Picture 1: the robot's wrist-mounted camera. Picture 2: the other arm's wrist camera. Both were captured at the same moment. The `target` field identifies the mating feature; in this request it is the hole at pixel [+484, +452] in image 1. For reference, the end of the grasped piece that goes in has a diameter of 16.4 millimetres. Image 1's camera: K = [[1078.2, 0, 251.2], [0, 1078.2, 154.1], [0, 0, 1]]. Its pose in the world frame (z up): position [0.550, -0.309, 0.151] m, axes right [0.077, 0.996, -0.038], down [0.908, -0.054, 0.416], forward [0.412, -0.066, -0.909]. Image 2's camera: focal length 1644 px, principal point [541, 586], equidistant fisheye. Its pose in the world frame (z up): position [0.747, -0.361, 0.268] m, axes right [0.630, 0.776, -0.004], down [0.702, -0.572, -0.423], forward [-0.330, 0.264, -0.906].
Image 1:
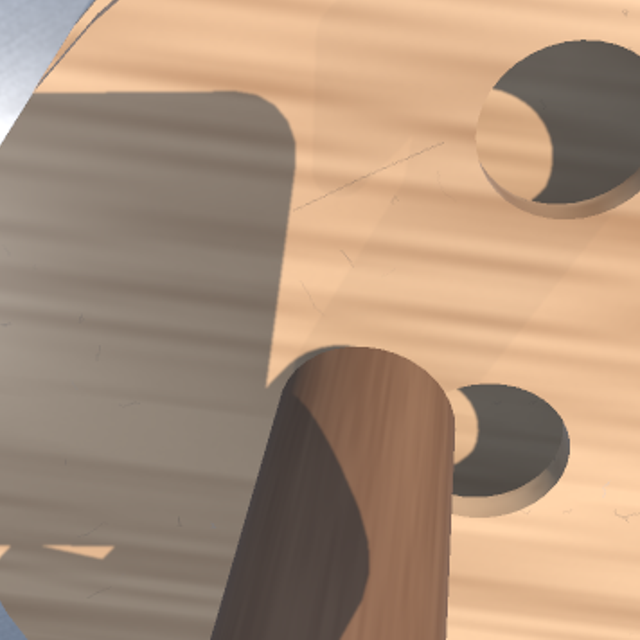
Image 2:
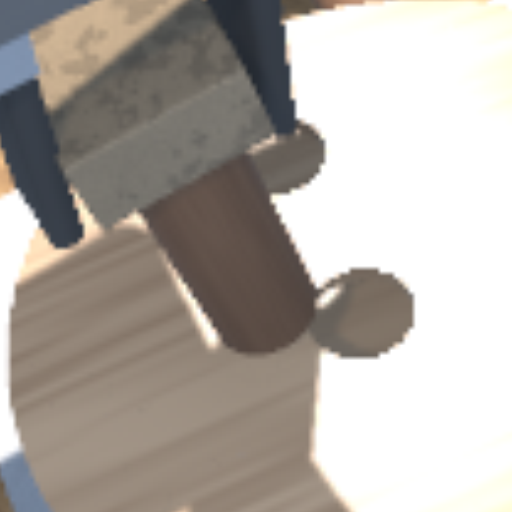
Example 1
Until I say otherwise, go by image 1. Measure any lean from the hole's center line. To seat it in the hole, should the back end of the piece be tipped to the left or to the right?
right
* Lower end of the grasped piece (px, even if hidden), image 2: [267, 310]
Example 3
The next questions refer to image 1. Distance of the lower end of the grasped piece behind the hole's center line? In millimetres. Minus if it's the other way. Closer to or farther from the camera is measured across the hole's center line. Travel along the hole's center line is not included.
-9.0
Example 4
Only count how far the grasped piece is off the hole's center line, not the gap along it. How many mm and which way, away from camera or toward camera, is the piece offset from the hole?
9.0 mm toward the camera.
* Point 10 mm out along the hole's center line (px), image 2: [354, 273]
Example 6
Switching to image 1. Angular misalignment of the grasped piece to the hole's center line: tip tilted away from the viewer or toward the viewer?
Away
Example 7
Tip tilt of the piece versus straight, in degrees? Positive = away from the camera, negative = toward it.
+3°
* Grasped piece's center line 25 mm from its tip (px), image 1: [332, 622]
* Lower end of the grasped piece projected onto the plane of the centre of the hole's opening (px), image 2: [270, 321]
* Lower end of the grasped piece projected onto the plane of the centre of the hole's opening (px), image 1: [365, 393]
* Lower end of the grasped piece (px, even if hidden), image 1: [366, 412]
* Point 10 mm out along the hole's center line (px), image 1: [501, 527]
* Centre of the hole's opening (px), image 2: [361, 313]
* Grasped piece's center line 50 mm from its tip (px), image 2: [152, 111]
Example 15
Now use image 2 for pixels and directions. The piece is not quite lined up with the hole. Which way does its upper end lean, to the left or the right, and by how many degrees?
To the left, 9°
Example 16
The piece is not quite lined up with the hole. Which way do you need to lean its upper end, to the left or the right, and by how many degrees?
To the right, 9°
